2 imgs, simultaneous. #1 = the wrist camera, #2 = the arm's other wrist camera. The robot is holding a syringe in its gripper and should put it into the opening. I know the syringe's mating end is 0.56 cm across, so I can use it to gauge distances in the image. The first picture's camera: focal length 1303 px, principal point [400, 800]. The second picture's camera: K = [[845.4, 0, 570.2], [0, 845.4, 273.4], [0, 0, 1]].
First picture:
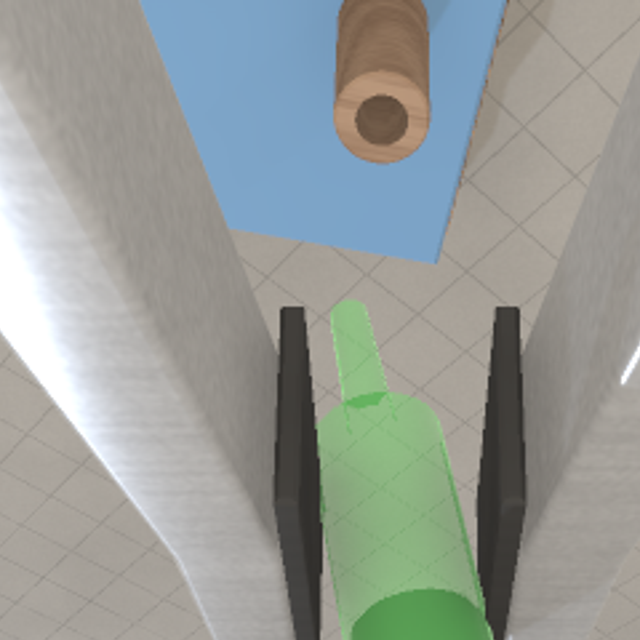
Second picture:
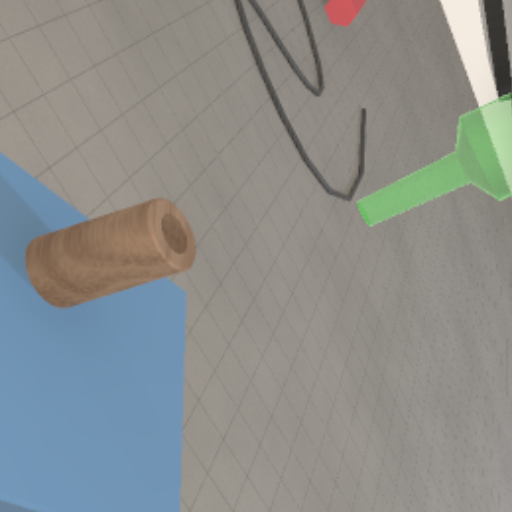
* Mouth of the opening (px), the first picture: [381, 120]
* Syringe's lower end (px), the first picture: [348, 314]
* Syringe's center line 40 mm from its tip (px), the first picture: [403, 573]
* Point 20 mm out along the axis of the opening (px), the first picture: [380, 220]
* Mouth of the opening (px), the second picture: [174, 233]
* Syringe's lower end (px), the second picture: [363, 213]
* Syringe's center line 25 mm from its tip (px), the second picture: [501, 149]
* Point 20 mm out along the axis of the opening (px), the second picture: [288, 197]
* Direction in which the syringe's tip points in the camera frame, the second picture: [-0.90, 0.43, 0.00]
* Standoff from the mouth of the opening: 29.8 mm
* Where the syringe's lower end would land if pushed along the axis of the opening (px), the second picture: [197, 266]
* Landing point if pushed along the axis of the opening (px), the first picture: [353, 162]

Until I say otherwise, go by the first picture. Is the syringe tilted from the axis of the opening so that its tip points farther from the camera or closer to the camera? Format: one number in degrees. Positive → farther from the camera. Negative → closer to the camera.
-1

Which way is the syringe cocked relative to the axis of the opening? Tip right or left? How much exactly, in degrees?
Left, 10°

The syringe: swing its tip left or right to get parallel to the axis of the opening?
Right

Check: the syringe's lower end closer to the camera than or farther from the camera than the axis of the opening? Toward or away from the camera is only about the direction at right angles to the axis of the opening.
Farther

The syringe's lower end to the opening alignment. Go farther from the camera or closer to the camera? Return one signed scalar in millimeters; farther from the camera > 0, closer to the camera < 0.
-6.0
